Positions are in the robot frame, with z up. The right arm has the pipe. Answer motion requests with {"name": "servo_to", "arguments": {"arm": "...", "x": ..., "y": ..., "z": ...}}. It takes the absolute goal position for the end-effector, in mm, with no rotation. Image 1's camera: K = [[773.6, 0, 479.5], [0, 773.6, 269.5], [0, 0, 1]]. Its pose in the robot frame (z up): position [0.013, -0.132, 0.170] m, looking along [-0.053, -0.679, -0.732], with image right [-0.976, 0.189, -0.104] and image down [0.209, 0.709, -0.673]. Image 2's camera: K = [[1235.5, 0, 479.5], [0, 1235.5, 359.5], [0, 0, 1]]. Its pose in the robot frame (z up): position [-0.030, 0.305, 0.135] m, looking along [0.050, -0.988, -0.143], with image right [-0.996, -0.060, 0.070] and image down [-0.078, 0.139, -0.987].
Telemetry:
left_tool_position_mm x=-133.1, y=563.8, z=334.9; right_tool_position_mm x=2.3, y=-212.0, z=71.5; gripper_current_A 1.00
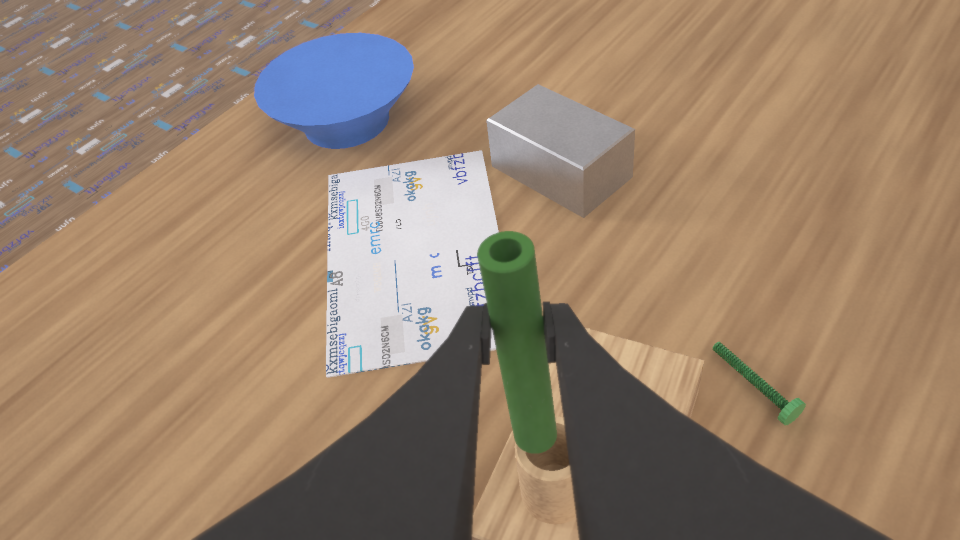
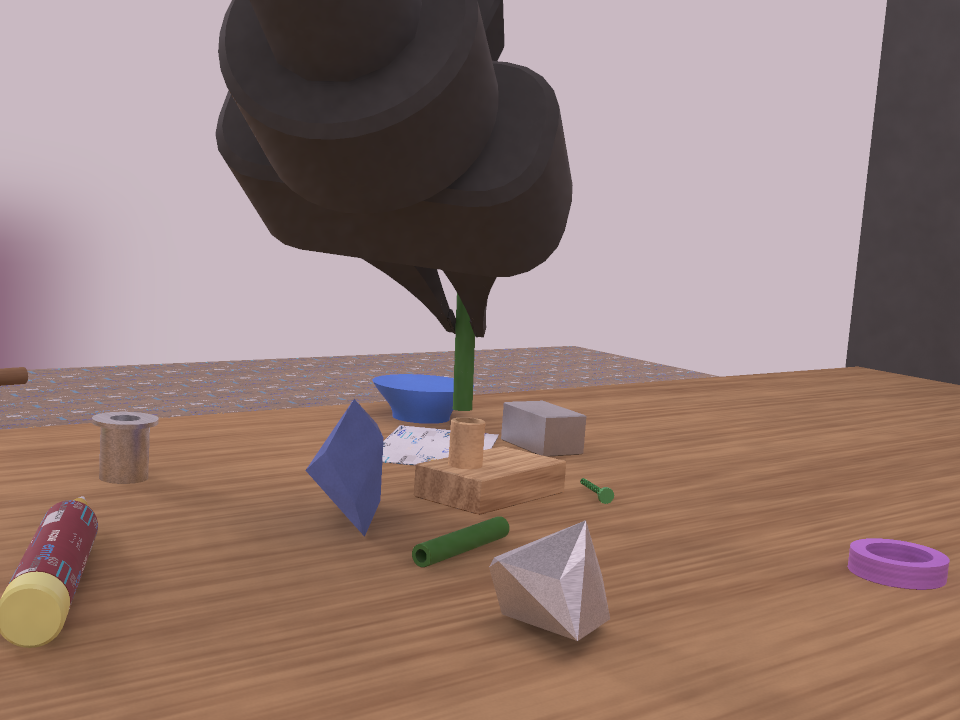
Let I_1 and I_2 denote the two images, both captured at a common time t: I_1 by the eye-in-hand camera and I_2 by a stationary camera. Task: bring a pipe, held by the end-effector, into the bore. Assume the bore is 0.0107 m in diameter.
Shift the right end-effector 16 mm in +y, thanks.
{"name": "servo_to", "arguments": {"arm": "right", "x": 2.3, "y": -196.0, "z": 71.5}}
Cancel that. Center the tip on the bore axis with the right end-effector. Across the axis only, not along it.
{"name": "servo_to", "arguments": {"arm": "right", "x": -0.5, "y": -211.2, "z": 71.5}}
